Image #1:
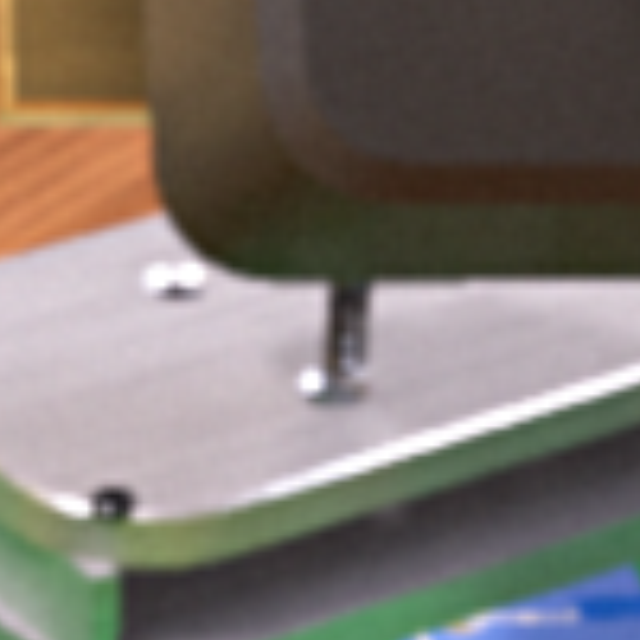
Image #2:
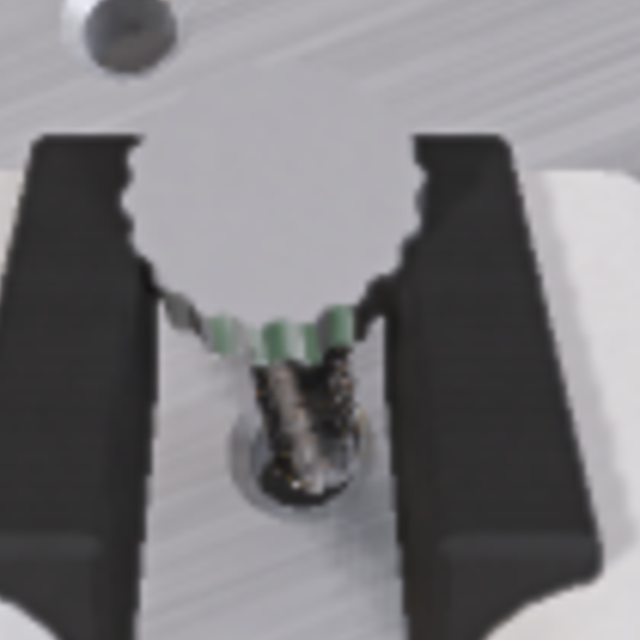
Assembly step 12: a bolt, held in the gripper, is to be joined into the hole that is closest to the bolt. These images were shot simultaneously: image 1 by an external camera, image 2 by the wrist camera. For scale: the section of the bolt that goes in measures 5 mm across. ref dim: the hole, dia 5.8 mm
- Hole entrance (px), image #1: [332, 389]
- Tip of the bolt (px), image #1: [344, 370]
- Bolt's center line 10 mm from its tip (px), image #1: [350, 287]
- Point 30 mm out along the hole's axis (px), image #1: [345, 137]
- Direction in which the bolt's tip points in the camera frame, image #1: [-0.02, 0.88, 0.48]
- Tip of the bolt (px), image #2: [315, 447]
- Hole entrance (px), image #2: [301, 450]
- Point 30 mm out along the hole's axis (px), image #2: [242, 216]
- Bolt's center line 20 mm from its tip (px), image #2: [290, 295]
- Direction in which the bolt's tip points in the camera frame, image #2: [0.08, 0.41, 0.91]
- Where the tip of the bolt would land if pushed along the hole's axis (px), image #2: [319, 462]
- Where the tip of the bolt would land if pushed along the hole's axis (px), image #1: [343, 391]
